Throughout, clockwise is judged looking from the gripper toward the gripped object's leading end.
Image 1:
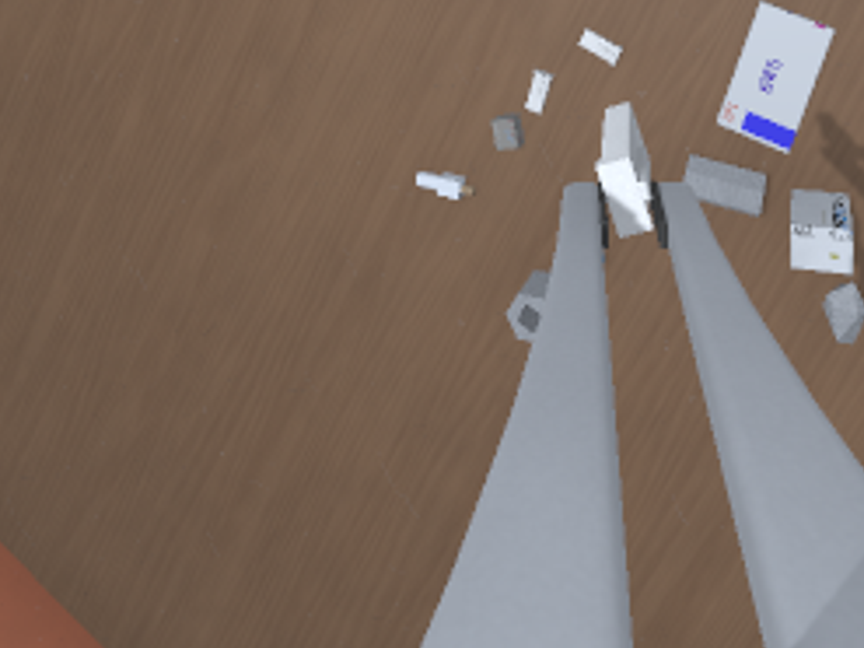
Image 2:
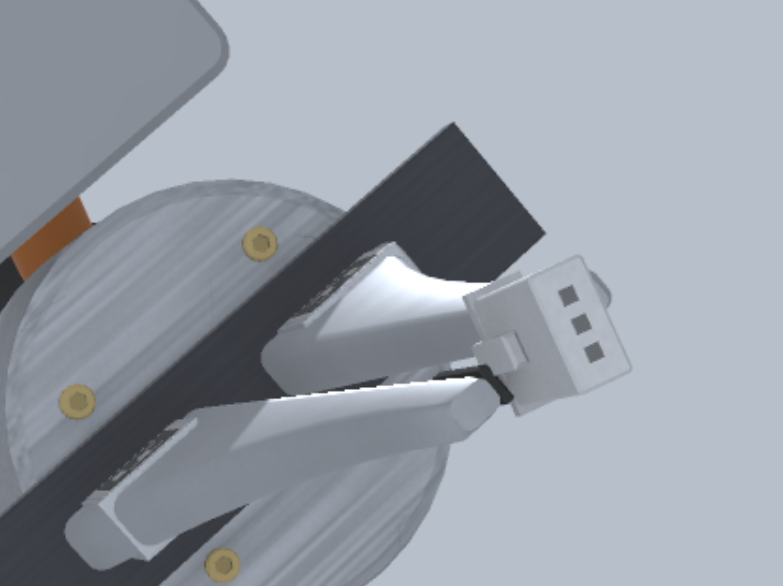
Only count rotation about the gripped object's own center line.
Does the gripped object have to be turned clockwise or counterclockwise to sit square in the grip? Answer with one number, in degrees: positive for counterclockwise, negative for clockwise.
-17
